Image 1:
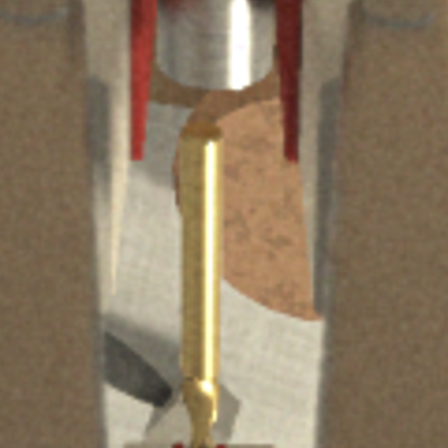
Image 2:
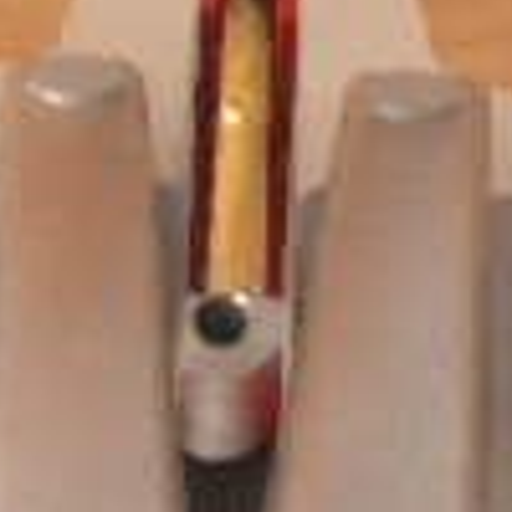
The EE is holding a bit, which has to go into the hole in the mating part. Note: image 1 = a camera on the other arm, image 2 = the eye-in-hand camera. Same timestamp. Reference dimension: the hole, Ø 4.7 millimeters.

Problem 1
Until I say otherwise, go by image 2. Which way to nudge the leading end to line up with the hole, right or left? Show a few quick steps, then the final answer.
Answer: Leading end at (236, 277), hole at (221, 318)
Gap along the axis ≈ 7.4 mm
Pushed straight in, it lands at (234, 319)
Its miss has a component of 13.6 px right
Scale that way ≈ 11.86 px/mm
Offset = 13.6 / 11.86 = 1.1 mm
=> left
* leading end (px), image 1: (202, 130)
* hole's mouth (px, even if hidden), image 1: (215, 60)
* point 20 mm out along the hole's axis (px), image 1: (213, 244)
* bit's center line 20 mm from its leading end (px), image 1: (200, 308)
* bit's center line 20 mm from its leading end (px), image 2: (242, 150)
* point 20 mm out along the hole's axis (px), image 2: (225, 198)
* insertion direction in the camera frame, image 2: [-0.02, 0.64, 0.77]
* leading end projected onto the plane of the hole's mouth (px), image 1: (202, 60)
